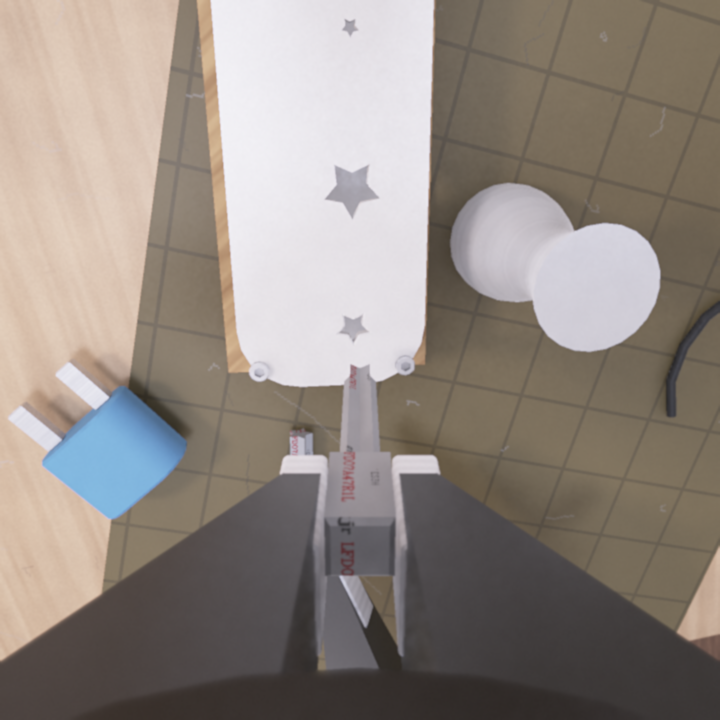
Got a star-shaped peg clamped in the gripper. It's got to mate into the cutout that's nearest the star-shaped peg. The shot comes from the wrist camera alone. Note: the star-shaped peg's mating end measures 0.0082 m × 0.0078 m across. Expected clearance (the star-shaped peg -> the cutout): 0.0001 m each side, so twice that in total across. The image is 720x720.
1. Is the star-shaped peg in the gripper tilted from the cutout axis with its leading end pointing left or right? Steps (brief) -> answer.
Leading end at (359, 376)
50 mm back along its center line: (359, 474)
If it were straight, that would be at (386, 473)
The difference has a component of 25.4 px left
At about 5.33 px/mm, that's 25.4 / 5.33 = 4.8 mm
Its rear end leans asin(4.8 / 50) = 6° that way, so its leading end points right
Answer: Right
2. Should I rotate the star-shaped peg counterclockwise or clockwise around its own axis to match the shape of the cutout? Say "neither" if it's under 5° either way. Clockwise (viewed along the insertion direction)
neither
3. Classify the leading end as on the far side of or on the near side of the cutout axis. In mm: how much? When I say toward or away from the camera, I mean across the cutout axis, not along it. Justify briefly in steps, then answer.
Leading end at (359, 376), cutout at (353, 328)
Gap along the axis ≈ 17.2 mm
Pushed straight in, it lands at (354, 354)
Its miss has a component of 25.2 px to the far side
Scale that way ≈ 3.32 px/mm
Offset = 25.2 / 3.32 = 7.6 mm
Answer: Far side, 7.6 mm
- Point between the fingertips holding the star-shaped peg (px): (359, 503)
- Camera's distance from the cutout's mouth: 18.0 cm
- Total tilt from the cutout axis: 6°
